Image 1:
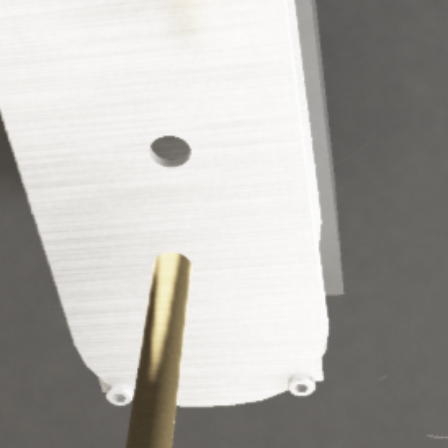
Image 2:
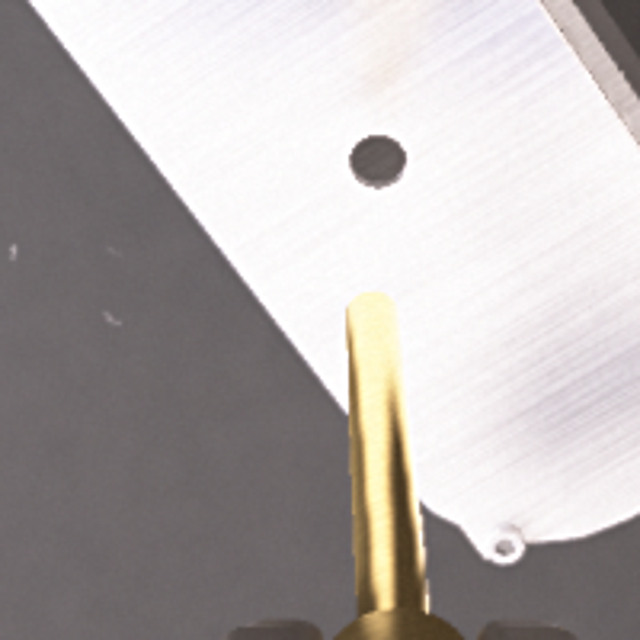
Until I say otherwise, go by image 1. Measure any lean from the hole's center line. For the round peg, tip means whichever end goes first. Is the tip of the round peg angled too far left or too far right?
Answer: Too far right
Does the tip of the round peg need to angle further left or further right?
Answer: Further left
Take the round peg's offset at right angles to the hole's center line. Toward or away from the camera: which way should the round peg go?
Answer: Away from the camera
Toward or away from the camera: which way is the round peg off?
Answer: Toward the camera
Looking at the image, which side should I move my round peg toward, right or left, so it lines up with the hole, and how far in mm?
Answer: Left, 1.5 mm
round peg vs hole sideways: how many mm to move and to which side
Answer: 1.5 mm, left
